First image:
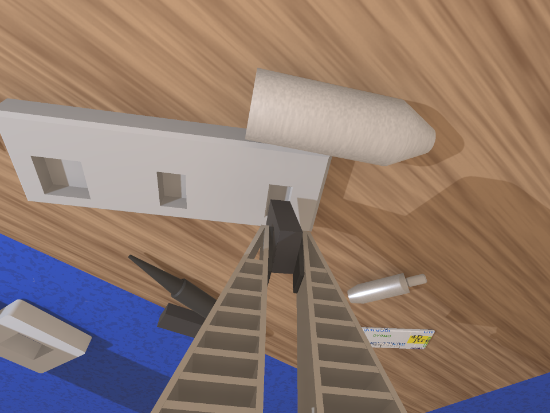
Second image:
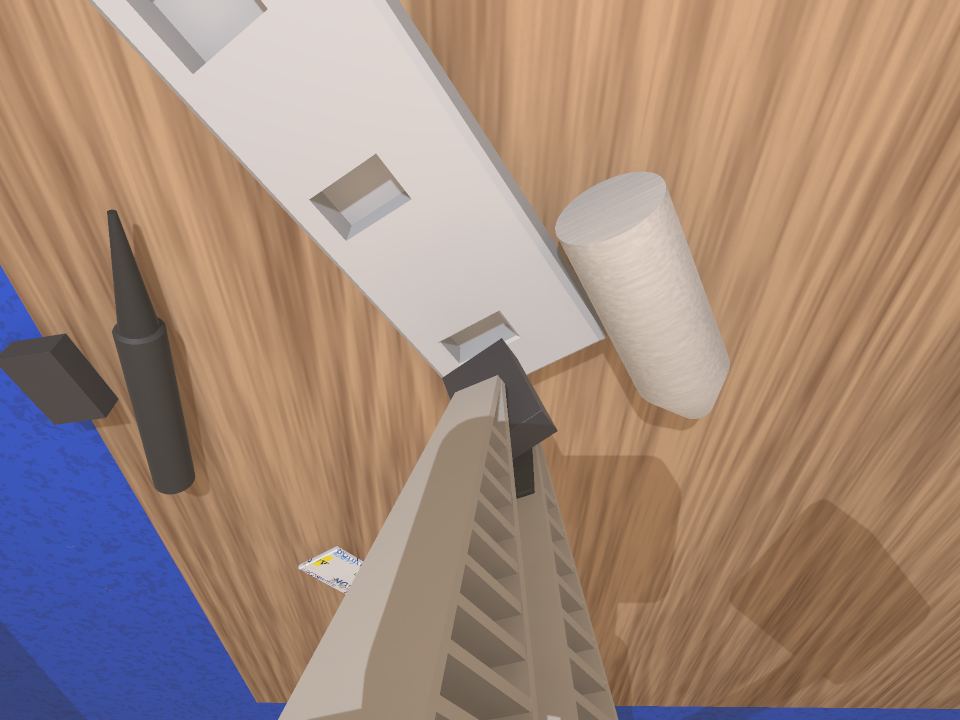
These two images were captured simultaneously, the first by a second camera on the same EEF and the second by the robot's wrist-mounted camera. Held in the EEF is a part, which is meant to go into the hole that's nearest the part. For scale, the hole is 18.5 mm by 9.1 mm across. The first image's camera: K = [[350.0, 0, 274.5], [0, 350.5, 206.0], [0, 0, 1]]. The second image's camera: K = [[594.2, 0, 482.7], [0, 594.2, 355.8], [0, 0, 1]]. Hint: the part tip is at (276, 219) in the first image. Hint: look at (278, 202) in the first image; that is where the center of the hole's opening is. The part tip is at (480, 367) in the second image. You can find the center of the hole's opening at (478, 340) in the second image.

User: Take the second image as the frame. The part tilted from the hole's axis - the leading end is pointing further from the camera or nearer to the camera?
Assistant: Further
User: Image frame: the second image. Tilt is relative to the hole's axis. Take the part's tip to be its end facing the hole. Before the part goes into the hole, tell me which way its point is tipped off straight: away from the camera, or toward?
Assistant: Away
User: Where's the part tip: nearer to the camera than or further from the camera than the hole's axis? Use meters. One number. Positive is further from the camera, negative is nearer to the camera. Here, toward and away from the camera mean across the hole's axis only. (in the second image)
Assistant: -0.0011
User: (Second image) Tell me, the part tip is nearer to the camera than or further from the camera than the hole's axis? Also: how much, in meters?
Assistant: Nearer, 0.0011 m
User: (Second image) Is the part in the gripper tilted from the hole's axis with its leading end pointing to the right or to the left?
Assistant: Left
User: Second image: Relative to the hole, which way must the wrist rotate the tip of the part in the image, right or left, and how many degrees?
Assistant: Right, 17 degrees
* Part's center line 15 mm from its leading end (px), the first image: (281, 236)
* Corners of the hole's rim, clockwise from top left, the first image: (270, 185), (291, 188), (284, 218), (265, 216)
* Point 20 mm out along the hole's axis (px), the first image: (277, 233)
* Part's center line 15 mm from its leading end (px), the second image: (498, 406)
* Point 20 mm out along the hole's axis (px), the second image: (477, 392)
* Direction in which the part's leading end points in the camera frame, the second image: [-0.28, -0.58, 0.76]
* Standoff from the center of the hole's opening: 0.0123 m
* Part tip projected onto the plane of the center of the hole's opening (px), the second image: (480, 337)
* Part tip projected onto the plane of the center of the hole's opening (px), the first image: (277, 201)
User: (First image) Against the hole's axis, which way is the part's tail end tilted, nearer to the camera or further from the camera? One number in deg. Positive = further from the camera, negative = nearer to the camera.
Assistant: -15
